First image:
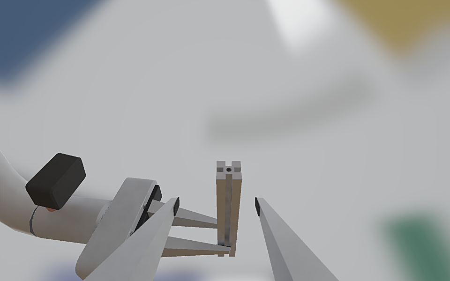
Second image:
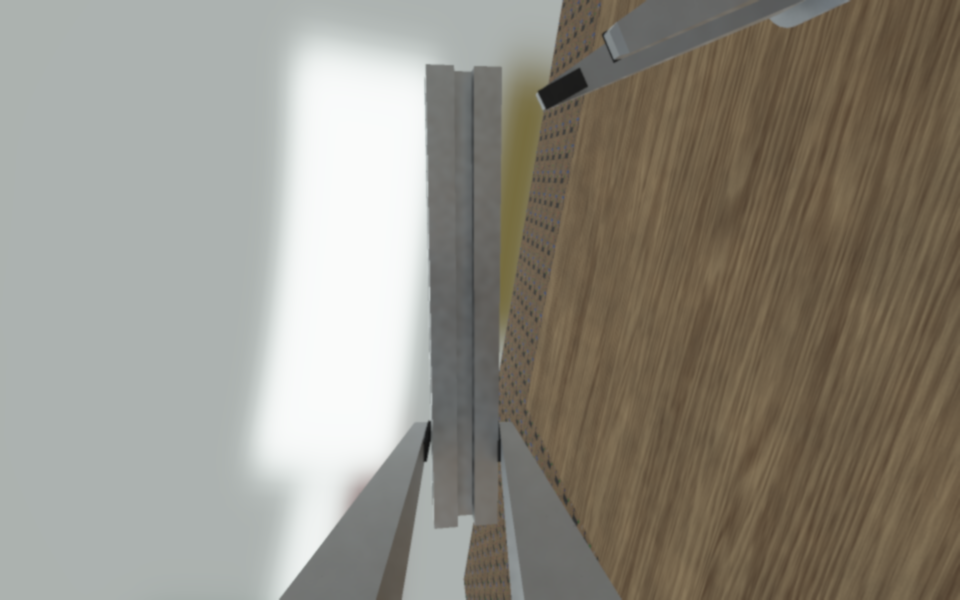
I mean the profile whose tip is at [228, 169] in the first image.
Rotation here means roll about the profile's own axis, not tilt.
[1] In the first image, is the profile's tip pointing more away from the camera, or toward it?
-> Toward

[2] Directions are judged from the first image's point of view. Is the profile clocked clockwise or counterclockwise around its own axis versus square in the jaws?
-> Counterclockwise

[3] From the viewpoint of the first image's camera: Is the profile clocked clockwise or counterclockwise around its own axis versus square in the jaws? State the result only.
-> Counterclockwise

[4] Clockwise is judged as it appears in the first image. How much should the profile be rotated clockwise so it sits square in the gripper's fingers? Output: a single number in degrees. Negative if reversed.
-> 7

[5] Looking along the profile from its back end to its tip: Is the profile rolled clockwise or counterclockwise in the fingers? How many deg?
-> Clockwise, 7°
